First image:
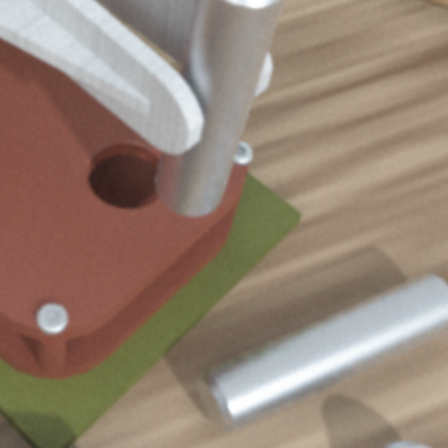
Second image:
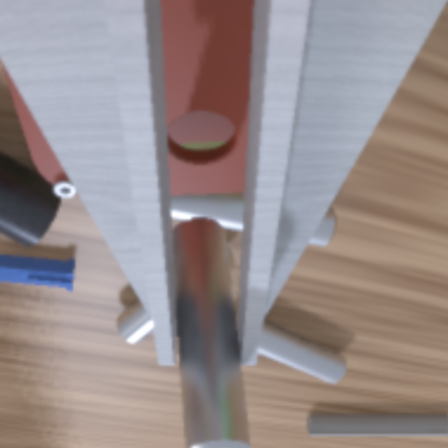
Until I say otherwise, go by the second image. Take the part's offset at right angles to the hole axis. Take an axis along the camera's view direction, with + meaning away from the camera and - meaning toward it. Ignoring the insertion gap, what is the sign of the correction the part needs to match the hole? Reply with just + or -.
-
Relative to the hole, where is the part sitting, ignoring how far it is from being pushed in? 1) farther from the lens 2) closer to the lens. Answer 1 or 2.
1
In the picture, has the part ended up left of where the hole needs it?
Yes
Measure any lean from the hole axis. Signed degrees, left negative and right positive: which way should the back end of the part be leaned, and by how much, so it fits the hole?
-4°
